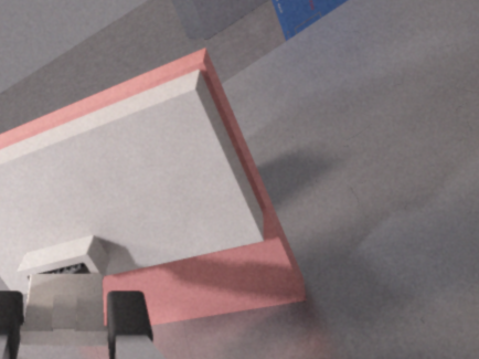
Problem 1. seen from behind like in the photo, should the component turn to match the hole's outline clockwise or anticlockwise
anticlockwise
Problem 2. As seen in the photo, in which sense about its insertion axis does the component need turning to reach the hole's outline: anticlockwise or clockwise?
anticlockwise
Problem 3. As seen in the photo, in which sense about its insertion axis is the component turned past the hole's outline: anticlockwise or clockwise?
clockwise
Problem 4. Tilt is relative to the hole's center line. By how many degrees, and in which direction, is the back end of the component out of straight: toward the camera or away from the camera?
6°, toward the camera
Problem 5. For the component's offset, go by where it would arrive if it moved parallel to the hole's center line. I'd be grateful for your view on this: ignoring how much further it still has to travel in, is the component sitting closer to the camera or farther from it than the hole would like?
closer
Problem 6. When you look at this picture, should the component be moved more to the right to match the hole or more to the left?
left
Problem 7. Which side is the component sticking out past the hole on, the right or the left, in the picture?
right
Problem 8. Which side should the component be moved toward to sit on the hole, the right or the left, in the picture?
left
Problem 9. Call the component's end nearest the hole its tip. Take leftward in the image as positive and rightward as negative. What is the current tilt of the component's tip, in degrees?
14°
